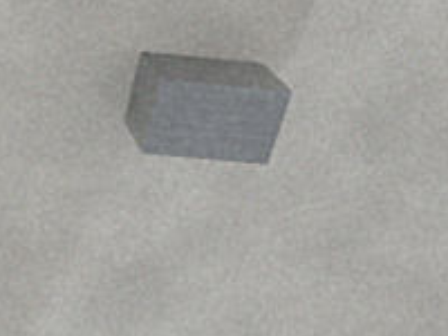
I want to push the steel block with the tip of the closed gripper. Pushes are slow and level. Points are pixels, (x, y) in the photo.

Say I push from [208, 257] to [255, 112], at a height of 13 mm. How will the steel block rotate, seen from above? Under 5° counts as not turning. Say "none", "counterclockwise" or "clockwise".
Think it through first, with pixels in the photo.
In the photo, it goes mostly up.
The center of mass is at [203, 107]. Projected to the push's height, it's at [206, 111].
The push's line passes right of the center of mass.
Pushing up, right of the center of mass, turns it counterclockwise.
Answer: counterclockwise
